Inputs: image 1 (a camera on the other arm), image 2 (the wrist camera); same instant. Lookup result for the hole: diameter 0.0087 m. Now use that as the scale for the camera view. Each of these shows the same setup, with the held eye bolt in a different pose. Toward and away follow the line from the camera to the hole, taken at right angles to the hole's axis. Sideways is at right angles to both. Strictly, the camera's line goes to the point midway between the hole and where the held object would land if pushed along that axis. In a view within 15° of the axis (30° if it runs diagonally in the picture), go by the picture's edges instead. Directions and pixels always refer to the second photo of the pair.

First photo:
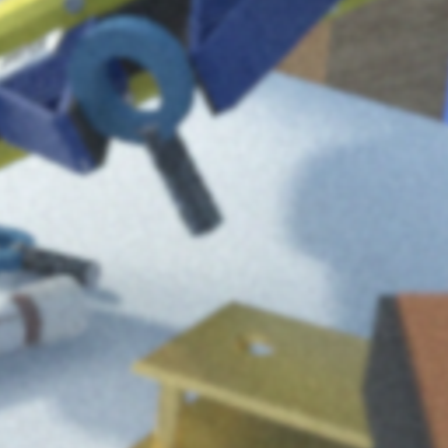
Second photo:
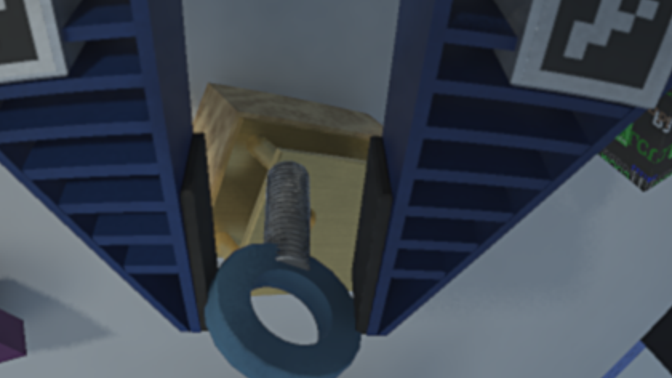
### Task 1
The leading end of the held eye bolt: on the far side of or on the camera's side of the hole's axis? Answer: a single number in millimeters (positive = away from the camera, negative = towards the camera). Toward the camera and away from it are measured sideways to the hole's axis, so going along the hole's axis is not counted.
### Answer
-26
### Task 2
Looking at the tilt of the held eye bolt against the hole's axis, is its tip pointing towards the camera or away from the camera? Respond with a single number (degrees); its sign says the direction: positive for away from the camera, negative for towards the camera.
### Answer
14
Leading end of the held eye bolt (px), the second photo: (288, 176)
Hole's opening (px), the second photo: (300, 223)
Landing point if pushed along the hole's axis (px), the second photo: (255, 146)
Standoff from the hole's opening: 13 mm

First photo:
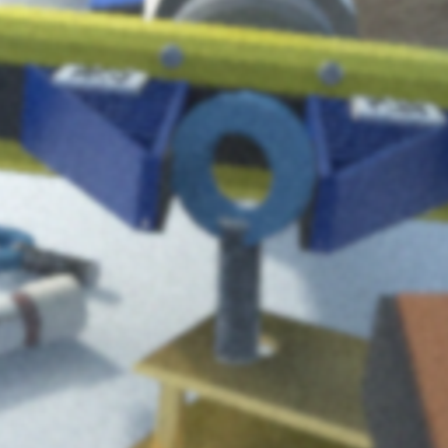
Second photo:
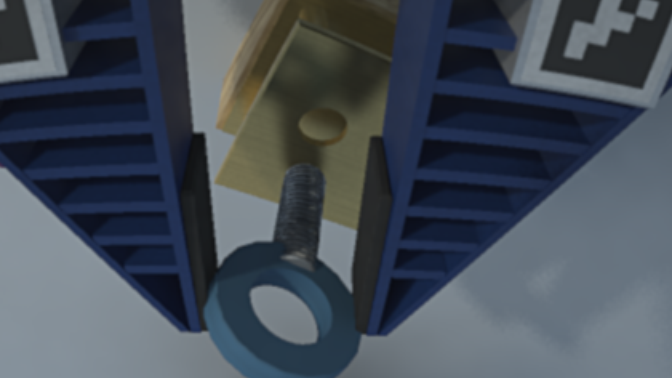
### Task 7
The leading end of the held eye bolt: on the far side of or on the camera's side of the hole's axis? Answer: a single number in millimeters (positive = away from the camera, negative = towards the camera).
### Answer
11
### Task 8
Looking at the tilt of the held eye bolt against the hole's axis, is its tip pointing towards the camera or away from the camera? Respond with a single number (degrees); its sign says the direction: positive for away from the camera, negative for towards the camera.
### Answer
4
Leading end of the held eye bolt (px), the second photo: (305, 179)
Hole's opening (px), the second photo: (323, 127)
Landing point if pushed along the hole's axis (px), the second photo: (304, 172)
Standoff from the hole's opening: 2 mm
